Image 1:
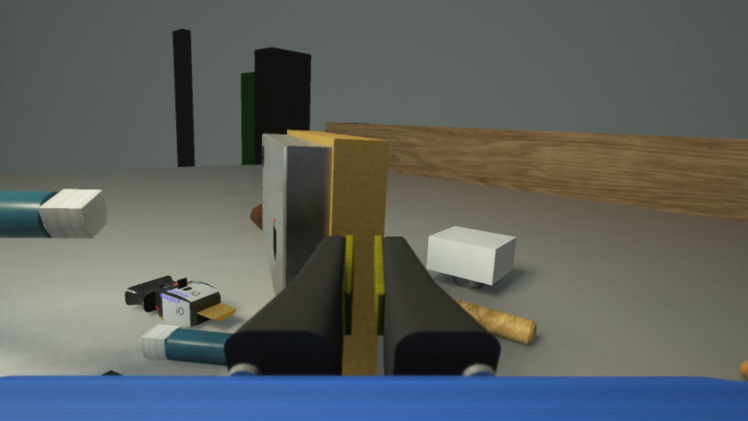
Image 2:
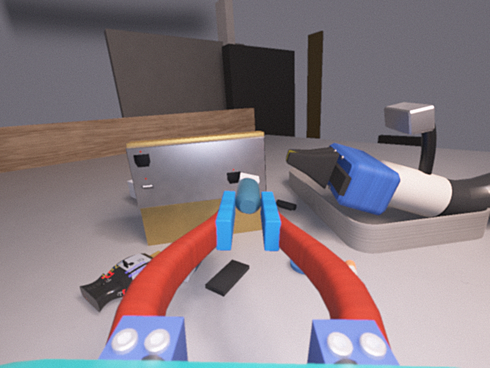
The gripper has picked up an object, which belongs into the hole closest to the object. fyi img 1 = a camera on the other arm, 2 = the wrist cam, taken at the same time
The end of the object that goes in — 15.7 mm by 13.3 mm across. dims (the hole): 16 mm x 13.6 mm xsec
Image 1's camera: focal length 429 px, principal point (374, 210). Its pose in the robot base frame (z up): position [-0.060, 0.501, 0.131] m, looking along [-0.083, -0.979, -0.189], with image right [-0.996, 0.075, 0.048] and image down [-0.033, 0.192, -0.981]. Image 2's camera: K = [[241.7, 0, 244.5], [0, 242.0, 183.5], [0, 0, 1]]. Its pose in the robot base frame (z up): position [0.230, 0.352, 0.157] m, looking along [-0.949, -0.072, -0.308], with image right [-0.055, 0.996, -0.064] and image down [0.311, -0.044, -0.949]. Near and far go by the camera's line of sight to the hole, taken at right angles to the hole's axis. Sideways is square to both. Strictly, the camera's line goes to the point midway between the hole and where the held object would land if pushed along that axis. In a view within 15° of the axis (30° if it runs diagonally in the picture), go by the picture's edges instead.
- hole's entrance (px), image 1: (274, 242)
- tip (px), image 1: (96, 215)
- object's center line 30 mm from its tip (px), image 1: (6, 214)
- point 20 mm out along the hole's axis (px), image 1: (225, 244)
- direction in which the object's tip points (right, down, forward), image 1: [0.99, 0.01, 0.12]
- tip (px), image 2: (248, 181)
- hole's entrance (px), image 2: (234, 177)
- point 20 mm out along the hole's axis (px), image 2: (236, 182)
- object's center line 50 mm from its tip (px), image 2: (248, 204)
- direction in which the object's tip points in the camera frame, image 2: [0.01, -0.32, 0.95]
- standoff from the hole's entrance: 64.3 mm
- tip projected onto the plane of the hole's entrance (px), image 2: (237, 165)
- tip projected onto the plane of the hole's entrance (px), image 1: (275, 213)
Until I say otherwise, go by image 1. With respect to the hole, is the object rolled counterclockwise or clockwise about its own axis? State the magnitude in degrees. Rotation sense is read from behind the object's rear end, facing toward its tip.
clockwise, 15°
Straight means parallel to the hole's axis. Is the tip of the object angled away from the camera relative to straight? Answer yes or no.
no
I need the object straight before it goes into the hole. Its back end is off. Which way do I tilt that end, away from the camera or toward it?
Toward the camera.
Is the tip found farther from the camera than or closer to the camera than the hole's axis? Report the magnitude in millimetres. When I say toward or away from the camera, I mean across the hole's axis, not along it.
closer, 8.6 mm
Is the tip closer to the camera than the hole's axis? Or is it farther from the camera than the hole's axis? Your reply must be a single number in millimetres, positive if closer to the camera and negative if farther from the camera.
+8.6
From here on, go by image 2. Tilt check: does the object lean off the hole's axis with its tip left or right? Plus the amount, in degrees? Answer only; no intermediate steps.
right, 10°
